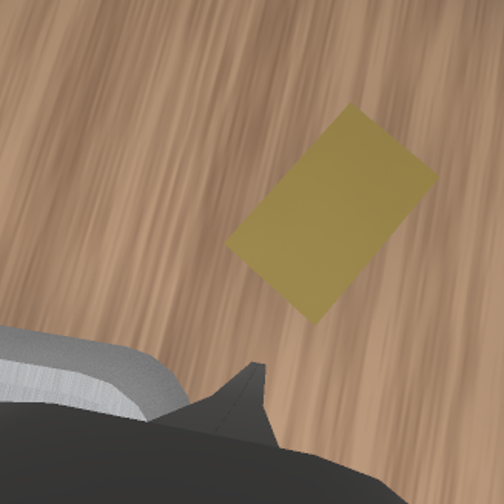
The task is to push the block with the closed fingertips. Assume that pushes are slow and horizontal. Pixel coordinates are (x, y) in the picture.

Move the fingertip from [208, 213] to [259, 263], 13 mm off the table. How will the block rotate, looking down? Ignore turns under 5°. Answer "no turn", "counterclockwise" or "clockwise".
counterclockwise
